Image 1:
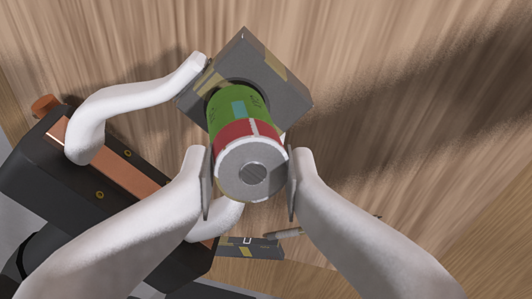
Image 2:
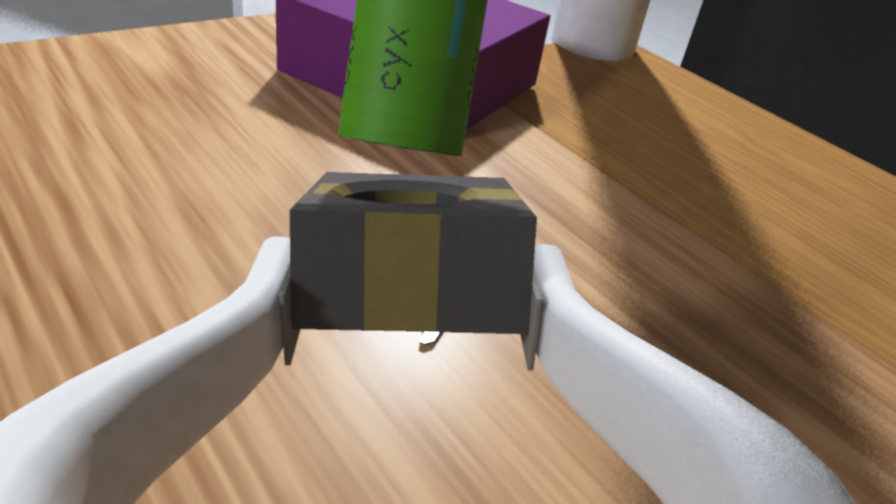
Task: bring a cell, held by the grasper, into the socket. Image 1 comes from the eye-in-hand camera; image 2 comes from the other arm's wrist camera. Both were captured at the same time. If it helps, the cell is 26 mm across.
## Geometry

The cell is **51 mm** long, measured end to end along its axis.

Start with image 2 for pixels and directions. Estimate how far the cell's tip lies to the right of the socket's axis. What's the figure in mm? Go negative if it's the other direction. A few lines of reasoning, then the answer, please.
Tip at [399, 147], socket at [405, 190]
Gap along the axis ≈ 8.9 mm
Pushed straight in, it lands at [399, 189]
Its miss has a component of 6.7 px left
Scale that way ≈ 4.77 px/mm
Offset = 6.7 / 4.77 = 1.4 mm
Answer: -1.4
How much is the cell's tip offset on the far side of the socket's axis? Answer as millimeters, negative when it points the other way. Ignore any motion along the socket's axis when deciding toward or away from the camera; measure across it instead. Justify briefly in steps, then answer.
Image 2: tip at [399, 147], socket at [405, 190]
Image 1: tip at [236, 112], socket at [236, 109]
Let g be the gap along the axis, d the offset away from image 2's camera, and s the offset to the right in image 2
s ≈ -1.4 mm
In image 2 it looks 9.1 mm out along the axis: 0.99 g + 0.16 d = 9.1
In image 1 it looks 1.4 mm out along the axis: 0.38 g - 0.75 d + 0.55 s = 1.4
Solving: g = 8.9 mm, d = 1.6 mm
Answer: +1.6
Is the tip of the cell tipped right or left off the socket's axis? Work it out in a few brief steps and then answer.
Tip at [399, 147]
20 mm back along its center line: [415, 49]
If it were straight, that would be at [402, 47]
The difference has a component of 13.1 px right
At about 4.95 px/mm, that's 13.1 / 4.95 = 2.6 mm
Its back end leans asin(2.6 / 20) = 7° that way, so its tip points left
Answer: left
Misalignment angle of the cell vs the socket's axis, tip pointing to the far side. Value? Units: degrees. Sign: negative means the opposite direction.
-5
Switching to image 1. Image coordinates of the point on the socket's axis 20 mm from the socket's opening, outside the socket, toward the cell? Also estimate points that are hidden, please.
[235, 127]
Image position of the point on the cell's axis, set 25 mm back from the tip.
[243, 138]
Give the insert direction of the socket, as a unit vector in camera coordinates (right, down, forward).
[-0.02, -0.46, 0.89]
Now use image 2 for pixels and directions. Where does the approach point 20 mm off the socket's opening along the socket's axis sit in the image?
[408, 92]
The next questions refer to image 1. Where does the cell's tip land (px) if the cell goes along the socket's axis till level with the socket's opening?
[236, 104]
